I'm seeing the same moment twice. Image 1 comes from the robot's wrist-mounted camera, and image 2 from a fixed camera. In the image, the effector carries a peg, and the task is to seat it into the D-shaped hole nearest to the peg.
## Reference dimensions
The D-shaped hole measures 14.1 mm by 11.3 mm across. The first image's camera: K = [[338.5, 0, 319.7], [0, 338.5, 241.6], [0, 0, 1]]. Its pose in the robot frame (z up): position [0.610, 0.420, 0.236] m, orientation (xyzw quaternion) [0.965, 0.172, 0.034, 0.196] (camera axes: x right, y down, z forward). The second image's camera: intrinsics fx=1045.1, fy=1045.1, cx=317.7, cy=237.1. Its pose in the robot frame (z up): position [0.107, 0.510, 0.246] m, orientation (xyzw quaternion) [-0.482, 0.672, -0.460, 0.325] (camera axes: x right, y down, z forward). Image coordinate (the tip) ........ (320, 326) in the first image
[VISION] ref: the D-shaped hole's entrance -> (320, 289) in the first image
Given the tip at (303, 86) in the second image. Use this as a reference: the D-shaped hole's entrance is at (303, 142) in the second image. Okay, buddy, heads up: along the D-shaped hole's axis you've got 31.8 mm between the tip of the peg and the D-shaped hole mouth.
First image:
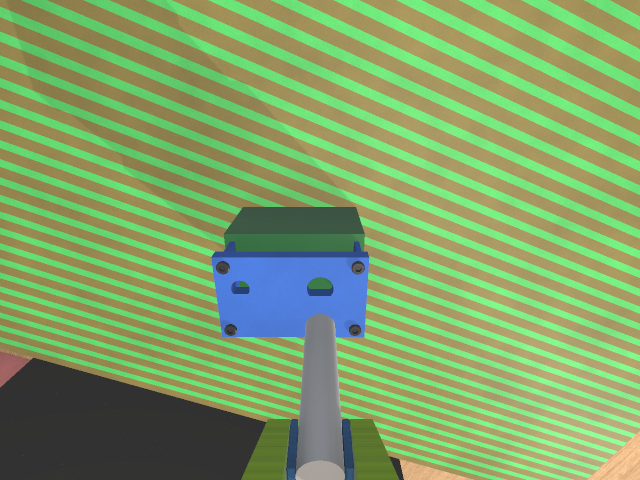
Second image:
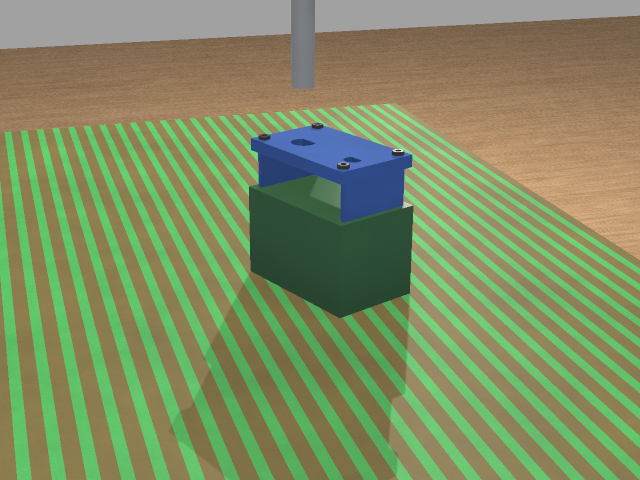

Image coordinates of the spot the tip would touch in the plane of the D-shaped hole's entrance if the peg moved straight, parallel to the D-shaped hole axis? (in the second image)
(303, 142)
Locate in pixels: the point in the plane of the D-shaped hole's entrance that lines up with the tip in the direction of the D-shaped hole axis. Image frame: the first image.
(320, 288)
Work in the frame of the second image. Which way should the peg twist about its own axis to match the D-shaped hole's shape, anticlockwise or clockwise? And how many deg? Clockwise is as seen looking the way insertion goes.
0.0°
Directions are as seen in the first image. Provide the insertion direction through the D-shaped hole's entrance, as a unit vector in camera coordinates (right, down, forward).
[0.00, -0.39, 0.92]
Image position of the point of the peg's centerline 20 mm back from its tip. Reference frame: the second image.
(303, 49)
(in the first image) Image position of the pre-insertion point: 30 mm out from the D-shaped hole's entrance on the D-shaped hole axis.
(320, 324)
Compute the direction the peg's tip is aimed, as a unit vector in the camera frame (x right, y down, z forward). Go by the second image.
[0.00, 0.93, 0.36]
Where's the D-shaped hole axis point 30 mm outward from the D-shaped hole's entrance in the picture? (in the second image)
(303, 89)
